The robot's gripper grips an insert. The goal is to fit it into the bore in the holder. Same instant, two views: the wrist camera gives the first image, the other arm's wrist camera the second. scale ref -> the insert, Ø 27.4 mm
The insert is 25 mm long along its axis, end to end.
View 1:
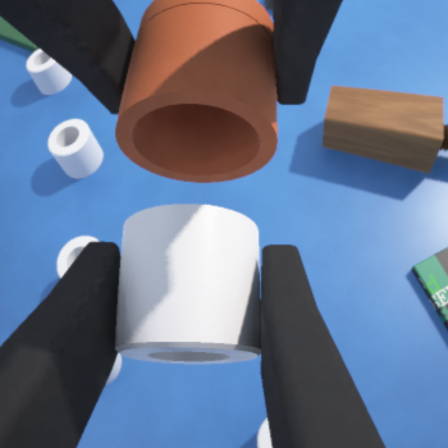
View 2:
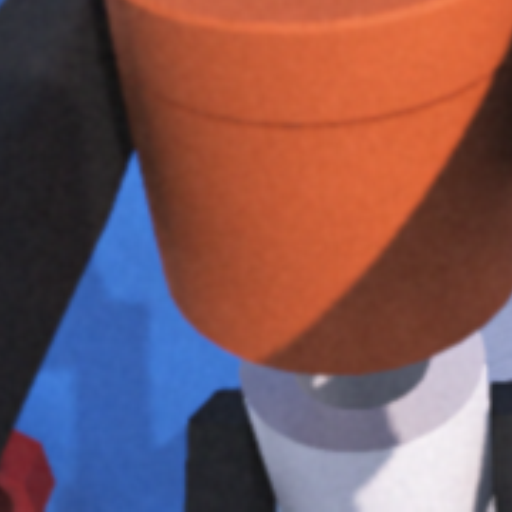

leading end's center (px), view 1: [190, 233]
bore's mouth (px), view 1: [195, 143]
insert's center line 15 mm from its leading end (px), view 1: [189, 305]
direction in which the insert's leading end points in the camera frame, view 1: [-0.03, -0.89, 0.46]
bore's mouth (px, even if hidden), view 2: [343, 243]
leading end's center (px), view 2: [360, 358]
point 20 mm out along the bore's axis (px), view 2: [360, 376]
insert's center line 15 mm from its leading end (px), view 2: [376, 438]
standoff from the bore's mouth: 19.9 mm
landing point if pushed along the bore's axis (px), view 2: [345, 225]
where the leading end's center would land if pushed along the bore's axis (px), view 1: [197, 150]

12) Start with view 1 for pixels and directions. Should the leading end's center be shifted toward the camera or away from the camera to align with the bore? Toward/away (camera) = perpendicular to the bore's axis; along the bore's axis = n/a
toward

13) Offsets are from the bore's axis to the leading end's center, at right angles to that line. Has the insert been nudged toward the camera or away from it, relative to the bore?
Away from it

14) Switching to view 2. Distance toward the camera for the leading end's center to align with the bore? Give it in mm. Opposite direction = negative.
2.7

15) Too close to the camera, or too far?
Too far.
